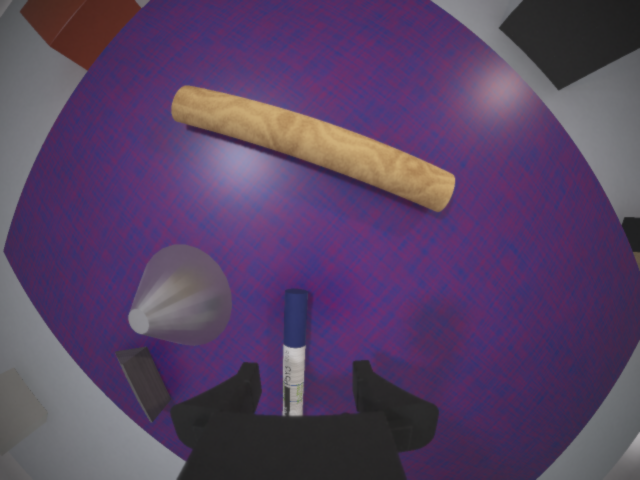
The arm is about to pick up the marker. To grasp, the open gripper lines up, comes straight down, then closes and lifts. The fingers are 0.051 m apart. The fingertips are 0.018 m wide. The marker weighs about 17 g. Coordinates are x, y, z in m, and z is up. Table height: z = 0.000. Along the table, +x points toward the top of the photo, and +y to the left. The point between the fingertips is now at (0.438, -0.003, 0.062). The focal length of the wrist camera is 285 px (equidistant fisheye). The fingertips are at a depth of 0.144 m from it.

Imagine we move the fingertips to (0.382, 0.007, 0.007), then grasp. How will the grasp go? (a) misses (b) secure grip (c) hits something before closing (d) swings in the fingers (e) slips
b
